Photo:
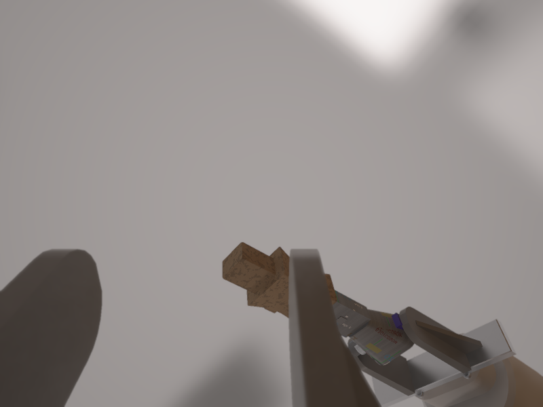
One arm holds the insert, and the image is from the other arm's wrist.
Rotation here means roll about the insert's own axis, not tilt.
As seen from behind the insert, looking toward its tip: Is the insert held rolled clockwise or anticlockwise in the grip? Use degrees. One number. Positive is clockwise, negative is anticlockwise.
7

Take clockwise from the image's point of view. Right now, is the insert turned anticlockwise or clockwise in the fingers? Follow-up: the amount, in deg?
anticlockwise, 7 degrees
